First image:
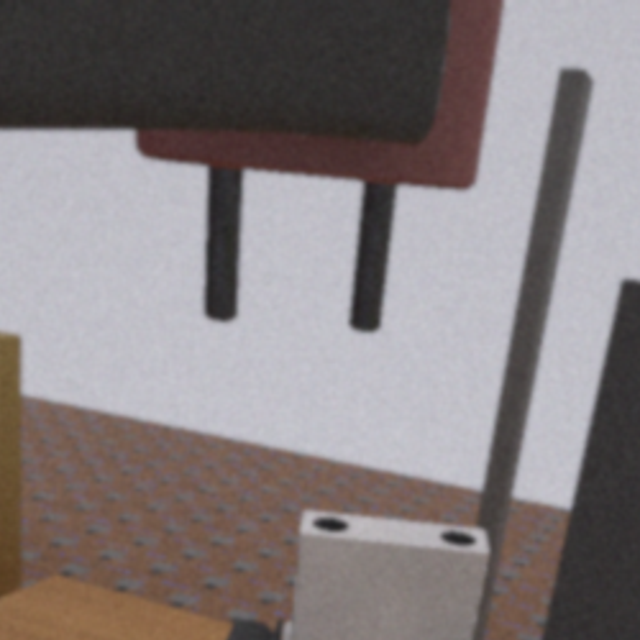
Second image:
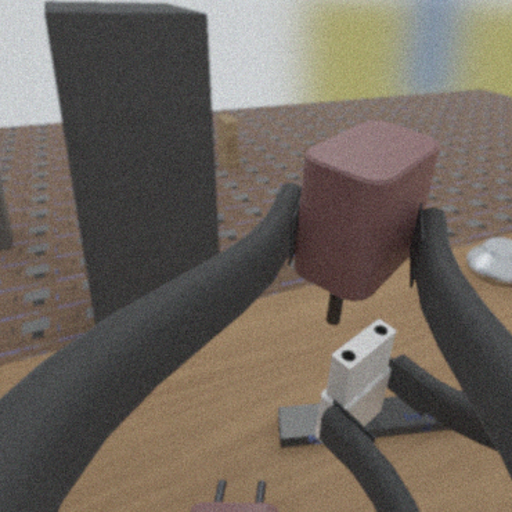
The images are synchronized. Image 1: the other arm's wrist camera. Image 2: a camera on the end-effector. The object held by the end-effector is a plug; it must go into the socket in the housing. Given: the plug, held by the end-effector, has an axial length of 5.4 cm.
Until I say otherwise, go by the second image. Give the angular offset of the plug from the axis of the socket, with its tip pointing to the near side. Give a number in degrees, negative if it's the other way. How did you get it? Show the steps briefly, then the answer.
If it were straight, the plug would be seen about 50° from end-on
It's seen about 50° from end-on
Its back end leans 50 - 50 = 0°
=> 0
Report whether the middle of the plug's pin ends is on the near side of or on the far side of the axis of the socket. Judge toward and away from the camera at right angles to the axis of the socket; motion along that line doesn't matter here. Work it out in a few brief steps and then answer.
The second image: tip at (349, 305), socket at (365, 342)
The first image: tip at (293, 324), socket at (394, 531)
Let g be the gap along the axis, d the offset away from the second image's camera, and s the offset to the right in the second image
s ≈ -7.7 mm
In the second image it looks 9.7 mm out along the axis: 0.72 g + 0.69 d + 0.02 s = 9.7
In the first image it looks -17.0 mm across the axis (right is positive): 0.81 d + 0.58 s = -17.0
Solving: g = 28.5 mm, d = -15.5 mm
=> near side
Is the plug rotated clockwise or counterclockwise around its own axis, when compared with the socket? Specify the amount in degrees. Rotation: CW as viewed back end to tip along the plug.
counterclockwise, 9°
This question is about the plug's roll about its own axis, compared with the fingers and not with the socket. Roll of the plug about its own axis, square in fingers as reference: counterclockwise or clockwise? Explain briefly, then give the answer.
Across its tip, its midline runs from (343, 302) to (354, 308)
Square in the fingers, that would run from (342, 303) to (355, 306)
So it's rolled about 25° clockwise
=> clockwise
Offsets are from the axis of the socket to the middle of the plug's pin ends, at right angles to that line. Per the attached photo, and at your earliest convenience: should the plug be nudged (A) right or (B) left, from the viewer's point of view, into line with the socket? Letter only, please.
A
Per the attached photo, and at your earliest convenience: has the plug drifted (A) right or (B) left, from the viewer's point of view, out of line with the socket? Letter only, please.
B
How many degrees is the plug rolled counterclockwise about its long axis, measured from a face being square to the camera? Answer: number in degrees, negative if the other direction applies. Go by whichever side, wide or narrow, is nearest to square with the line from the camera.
-25
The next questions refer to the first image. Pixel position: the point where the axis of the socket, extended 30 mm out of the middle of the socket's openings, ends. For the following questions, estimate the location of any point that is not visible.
(423, 324)
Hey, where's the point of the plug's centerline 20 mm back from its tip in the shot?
(305, 155)
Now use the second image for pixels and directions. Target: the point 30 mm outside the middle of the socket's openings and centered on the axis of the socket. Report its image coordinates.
(378, 277)
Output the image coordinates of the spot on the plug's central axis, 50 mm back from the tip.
(374, 161)
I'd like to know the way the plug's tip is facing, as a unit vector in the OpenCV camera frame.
[-0.12, 0.88, 0.45]
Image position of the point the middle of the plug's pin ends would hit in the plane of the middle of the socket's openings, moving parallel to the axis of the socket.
(337, 370)
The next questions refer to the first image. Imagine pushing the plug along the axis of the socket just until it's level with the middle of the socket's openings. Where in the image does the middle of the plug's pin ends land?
(278, 523)
